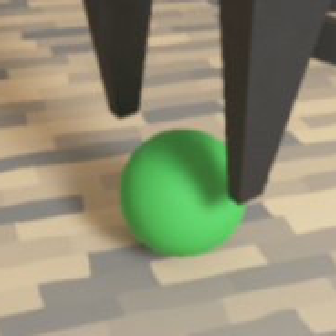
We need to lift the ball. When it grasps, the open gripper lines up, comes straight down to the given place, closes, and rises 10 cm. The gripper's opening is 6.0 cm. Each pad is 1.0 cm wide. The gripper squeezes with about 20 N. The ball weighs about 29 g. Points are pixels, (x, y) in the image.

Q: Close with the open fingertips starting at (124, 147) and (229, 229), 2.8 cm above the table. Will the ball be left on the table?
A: No
